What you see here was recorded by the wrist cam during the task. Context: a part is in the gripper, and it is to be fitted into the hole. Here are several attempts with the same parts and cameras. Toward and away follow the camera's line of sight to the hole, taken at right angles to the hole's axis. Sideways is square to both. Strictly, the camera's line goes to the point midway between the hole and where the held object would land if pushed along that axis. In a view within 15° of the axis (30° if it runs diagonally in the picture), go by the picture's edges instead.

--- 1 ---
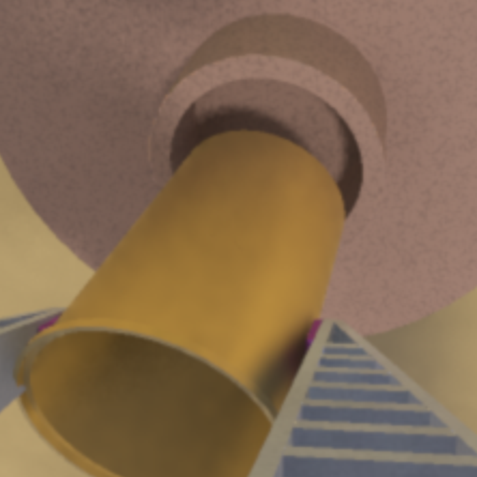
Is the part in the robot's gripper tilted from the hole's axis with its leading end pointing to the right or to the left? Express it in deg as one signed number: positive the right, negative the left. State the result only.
+7
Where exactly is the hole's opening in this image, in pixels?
(266, 170)
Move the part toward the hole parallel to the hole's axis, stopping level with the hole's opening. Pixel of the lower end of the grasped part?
(266, 188)
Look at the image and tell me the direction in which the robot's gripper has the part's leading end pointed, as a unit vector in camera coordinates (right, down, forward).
[0.21, -0.63, 0.75]
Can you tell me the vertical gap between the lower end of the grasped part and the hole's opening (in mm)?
8.7 mm

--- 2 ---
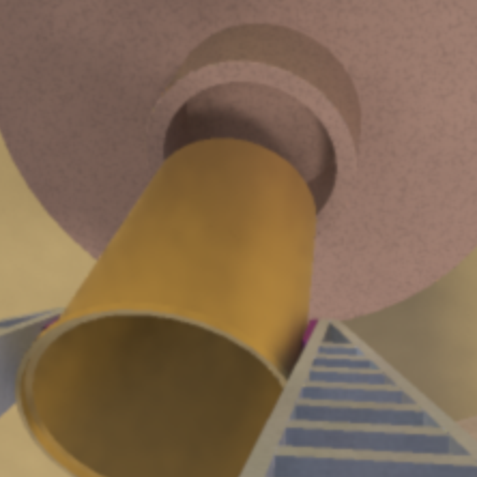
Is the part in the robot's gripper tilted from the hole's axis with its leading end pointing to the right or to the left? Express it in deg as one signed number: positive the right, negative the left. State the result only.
0
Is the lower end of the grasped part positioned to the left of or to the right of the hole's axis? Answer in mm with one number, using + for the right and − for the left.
0.0
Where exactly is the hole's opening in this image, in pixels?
(250, 164)
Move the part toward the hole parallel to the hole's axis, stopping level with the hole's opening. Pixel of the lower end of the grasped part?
(250, 164)
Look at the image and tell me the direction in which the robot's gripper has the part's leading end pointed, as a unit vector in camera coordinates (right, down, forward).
[0.07, -0.58, 0.81]
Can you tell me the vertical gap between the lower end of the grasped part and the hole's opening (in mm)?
28.2 mm

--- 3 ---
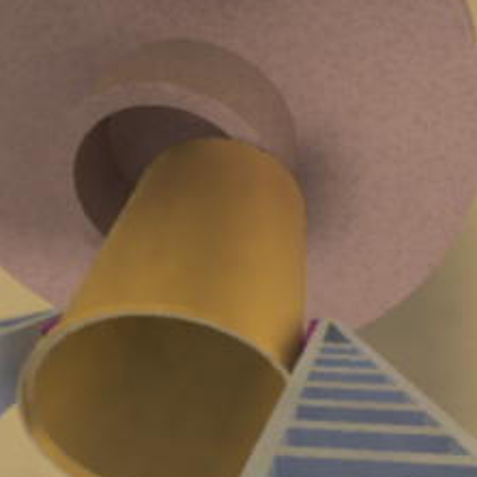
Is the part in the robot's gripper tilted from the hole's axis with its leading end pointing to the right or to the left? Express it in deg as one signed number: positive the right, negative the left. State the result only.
-3
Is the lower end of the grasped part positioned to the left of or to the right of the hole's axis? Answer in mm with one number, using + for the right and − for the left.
+15.3
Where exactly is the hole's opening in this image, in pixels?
(168, 193)
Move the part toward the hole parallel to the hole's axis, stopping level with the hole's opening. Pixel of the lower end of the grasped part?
(226, 202)
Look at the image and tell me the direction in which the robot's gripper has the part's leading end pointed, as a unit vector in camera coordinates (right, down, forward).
[0.02, -0.58, 0.81]
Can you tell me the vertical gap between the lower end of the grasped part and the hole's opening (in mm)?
6.0 mm

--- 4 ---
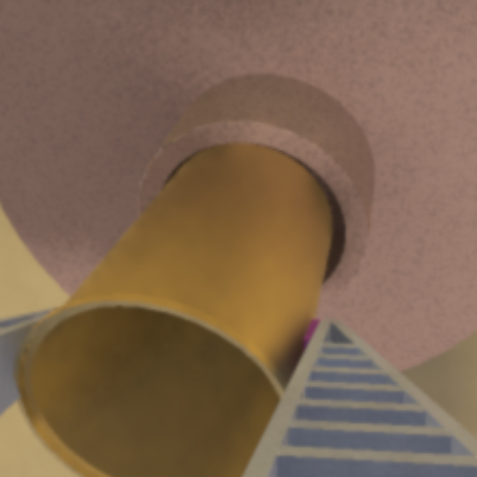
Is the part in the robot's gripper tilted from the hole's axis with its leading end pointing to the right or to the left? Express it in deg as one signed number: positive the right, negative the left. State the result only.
+3
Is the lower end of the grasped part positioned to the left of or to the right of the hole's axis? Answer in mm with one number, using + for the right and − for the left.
-1.3
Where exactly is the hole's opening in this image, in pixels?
(251, 229)
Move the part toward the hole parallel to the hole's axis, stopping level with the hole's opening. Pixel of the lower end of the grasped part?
(250, 217)
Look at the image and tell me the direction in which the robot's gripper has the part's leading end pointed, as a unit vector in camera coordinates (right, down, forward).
[0.14, -0.55, 0.82]
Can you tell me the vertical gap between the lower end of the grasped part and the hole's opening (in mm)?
1.2 mm

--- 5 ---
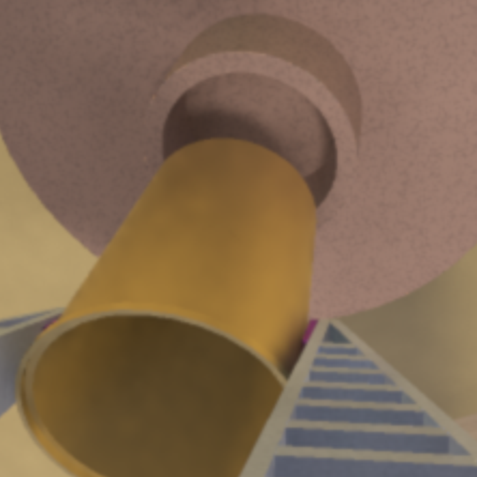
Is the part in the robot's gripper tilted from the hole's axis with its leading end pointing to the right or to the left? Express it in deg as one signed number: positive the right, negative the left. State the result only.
0
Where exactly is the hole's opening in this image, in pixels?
(249, 156)
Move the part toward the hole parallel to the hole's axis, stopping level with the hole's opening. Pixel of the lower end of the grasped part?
(249, 166)
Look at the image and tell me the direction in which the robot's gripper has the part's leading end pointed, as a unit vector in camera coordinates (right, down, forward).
[0.07, -0.58, 0.81]
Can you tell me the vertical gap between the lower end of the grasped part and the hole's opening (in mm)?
26.8 mm

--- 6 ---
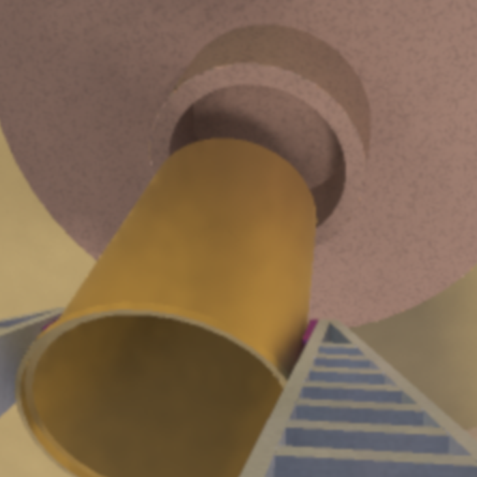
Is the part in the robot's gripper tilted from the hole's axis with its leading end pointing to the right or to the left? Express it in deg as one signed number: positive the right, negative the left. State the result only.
-1
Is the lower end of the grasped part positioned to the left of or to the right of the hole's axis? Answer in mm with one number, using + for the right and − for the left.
-2.1
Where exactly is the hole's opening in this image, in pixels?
(257, 169)
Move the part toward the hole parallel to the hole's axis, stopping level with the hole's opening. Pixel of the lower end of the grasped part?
(248, 173)
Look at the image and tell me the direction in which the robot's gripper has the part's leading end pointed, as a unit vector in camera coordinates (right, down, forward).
[0.07, -0.58, 0.81]
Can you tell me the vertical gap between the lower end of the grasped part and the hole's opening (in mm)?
22.9 mm

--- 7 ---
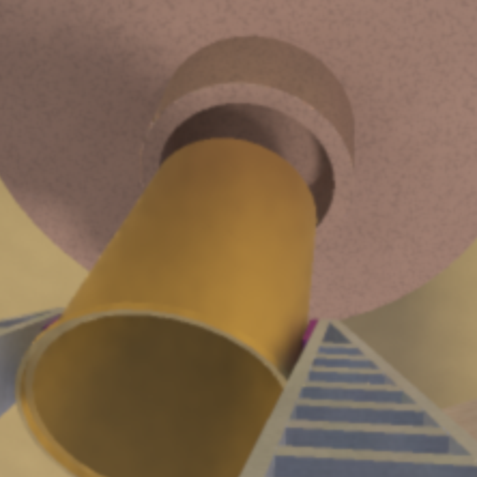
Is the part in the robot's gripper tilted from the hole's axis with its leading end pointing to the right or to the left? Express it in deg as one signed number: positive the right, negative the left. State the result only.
+4
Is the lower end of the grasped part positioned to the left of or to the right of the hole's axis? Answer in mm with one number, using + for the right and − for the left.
-2.1
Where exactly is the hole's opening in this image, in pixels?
(247, 182)
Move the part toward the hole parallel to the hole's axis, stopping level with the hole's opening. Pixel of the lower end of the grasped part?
(243, 167)
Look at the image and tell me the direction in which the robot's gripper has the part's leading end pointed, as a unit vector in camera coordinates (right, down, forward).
[0.07, -0.58, 0.81]
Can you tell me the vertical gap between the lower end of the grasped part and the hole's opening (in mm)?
23.5 mm

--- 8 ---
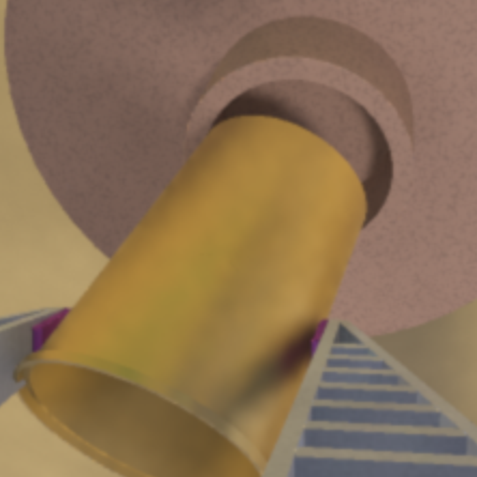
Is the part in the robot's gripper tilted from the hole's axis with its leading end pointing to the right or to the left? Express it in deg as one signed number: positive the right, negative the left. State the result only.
+11
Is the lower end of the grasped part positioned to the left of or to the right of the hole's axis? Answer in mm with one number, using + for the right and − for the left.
-3.0
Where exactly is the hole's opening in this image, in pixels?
(298, 169)
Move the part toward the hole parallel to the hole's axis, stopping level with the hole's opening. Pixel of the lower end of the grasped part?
(289, 156)
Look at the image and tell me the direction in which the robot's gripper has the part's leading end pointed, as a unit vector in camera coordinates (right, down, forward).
[0.33, -0.74, 0.59]
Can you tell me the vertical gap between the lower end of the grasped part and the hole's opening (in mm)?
16.3 mm
